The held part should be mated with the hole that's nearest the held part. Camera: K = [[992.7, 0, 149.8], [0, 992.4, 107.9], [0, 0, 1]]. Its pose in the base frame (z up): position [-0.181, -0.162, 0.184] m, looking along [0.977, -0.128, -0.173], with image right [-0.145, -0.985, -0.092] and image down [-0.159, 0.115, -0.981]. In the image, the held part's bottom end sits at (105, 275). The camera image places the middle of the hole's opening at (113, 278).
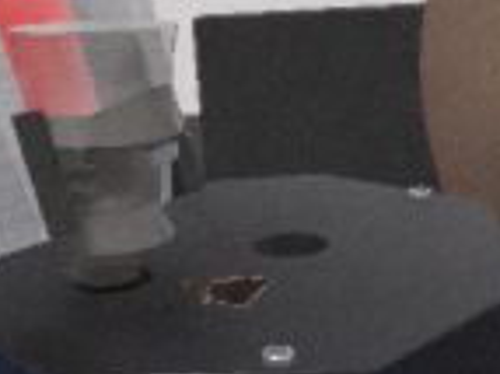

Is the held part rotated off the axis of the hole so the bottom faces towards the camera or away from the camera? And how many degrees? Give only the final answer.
Towards, 1°

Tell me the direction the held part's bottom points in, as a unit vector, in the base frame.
[-0.02, 0.06, -1.00]

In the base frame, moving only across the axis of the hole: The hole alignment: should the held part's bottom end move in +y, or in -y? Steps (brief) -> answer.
Move right ≈ 1.4 mm, along [-0.07, -1.00, 0.00]
Move away from the camera ≈ -0.7 mm, along [1.00, -0.07, 0.00]
y: 1.4 × -1.0 + -0.7 × -0.07 = -1.4 mm
Answer: -y

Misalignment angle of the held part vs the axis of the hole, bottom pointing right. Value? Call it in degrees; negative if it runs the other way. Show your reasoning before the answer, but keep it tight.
Bottom at (105, 275)
30 mm back along its center line: (97, 118)
If it were straight, that would be at (89, 119)
The difference has a component of 9.0 px right
At about 5.45 px/mm, that's 9.0 / 5.45 = 1.7 mm
Its tail end leans asin(1.7 / 30) = 3° that way, so its bottom points left
Answer: -3
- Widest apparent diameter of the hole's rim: 81 px
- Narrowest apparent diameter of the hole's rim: 27 px
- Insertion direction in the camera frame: [0.09, 0.98, 0.17]
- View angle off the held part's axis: 72°
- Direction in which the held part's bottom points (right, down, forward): [0.04, 0.99, 0.15]

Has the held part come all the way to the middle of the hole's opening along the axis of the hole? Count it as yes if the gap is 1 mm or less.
Yes
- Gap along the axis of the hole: 0.5 mm
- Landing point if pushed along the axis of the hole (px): (105, 278)
